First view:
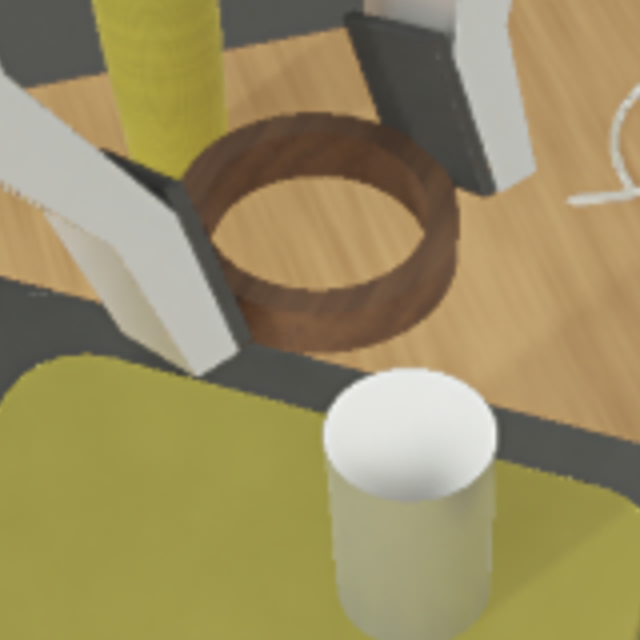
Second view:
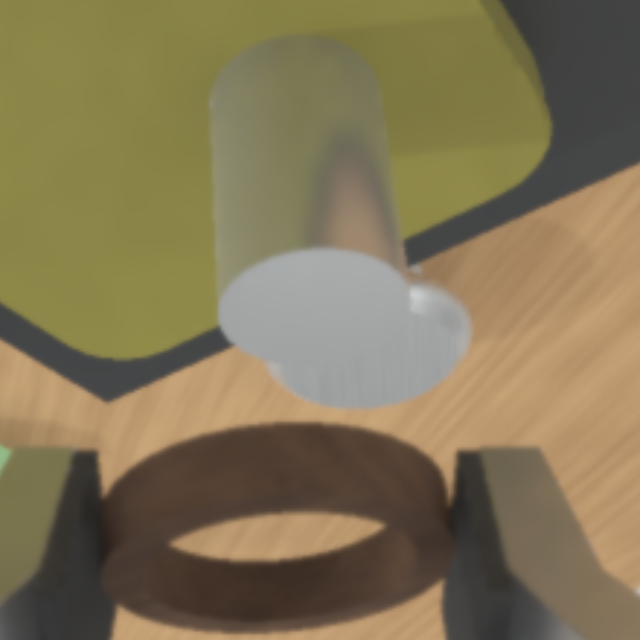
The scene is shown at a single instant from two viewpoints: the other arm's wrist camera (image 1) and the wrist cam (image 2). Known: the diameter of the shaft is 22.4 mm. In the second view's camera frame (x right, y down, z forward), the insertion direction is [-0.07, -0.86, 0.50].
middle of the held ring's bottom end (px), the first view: (319, 252)
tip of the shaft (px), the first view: (410, 433)
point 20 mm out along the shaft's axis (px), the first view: (407, 326)
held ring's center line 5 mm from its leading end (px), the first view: (317, 220)
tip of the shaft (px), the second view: (314, 311)
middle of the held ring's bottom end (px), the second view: (275, 506)
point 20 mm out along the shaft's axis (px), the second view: (329, 463)
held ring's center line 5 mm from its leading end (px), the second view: (279, 555)
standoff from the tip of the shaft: 29.1 mm
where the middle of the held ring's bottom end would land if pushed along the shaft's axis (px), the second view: (259, 266)
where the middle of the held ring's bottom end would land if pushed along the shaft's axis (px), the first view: (332, 414)

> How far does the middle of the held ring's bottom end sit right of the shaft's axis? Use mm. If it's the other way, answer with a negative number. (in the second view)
-5.7

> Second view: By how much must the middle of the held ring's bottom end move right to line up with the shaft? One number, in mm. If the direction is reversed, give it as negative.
+5.7

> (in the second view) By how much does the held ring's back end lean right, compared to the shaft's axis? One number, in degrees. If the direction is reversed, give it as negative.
+1

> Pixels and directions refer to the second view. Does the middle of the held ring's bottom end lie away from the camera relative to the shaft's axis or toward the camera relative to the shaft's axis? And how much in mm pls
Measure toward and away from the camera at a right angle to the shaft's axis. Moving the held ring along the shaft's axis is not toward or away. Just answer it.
9.0 mm toward

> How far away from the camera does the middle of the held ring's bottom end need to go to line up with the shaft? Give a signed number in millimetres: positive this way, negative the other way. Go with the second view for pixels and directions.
+9.0
